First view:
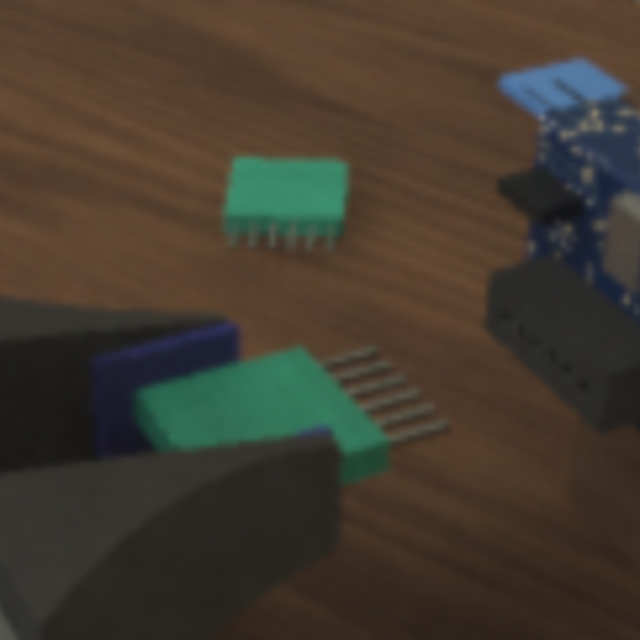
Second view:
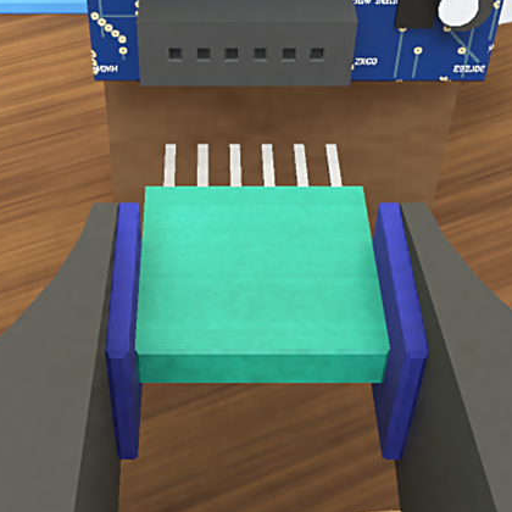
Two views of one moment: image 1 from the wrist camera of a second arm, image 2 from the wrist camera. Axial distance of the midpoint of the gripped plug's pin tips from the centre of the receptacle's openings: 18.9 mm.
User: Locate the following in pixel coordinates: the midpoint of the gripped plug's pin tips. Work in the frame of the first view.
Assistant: (411,387)
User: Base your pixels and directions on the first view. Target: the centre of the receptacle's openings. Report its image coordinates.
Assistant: (542,350)
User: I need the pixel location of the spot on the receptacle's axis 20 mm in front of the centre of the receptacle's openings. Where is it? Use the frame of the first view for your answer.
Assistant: (403,390)
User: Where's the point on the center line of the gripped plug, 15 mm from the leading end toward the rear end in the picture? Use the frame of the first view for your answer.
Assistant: (300,419)
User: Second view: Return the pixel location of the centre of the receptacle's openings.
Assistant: (246,54)
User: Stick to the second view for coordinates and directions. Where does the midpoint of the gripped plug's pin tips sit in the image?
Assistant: (250,148)
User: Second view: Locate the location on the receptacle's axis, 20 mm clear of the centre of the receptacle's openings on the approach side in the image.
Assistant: (250,154)
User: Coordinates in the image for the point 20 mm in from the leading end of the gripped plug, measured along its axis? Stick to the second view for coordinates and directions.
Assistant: (256,275)
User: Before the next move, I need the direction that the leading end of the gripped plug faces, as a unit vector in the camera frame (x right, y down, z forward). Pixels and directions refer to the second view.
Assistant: [0.00, -0.74, 0.68]
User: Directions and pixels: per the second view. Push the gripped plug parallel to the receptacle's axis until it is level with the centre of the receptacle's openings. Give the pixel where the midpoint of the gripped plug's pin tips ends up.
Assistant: (246,54)
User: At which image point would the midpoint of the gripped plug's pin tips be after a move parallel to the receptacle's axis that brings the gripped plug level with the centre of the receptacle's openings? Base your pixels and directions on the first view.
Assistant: (542,350)
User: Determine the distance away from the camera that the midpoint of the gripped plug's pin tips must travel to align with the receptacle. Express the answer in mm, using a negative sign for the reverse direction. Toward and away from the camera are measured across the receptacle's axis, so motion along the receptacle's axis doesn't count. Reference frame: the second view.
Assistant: 0.0
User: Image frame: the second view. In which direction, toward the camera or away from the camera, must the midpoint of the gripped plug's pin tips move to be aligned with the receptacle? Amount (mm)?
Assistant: 0.0 mm
